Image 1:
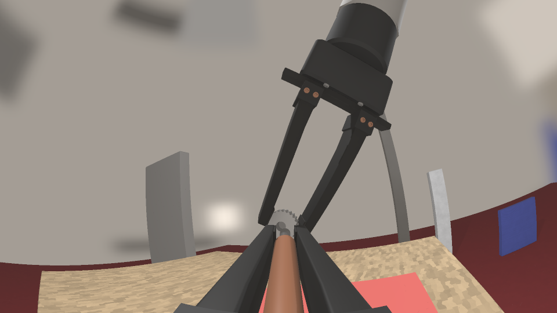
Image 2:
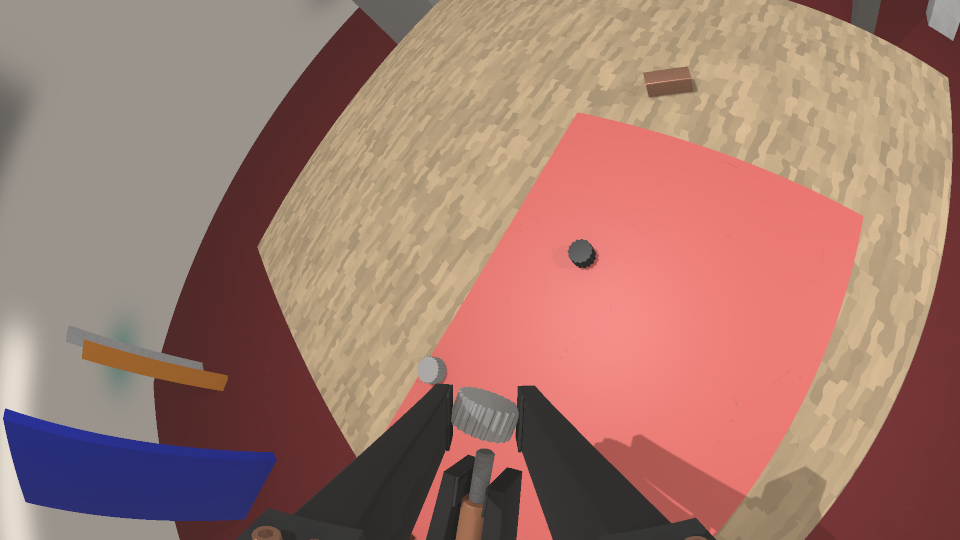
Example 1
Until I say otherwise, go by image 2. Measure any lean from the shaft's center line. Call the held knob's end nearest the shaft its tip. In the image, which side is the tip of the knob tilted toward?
Left
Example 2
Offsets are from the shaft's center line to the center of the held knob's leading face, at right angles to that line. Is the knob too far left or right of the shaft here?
left
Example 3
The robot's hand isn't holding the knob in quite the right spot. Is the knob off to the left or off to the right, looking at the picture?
It's off to the left.
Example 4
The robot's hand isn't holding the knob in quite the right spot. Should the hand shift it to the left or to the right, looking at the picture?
It should shift it to the right.
